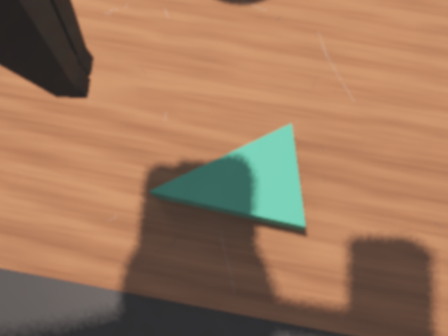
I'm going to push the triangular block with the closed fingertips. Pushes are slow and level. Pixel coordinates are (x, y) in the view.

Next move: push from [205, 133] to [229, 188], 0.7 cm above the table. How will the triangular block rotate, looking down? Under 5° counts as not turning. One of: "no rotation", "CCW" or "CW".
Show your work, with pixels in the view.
In the view, it goes mostly down.
The center of mass is at [249, 183].
The push's line passes left of the center of mass.
Pushing down, left of the center of mass, turns it counterclockwise.
Answer: CCW
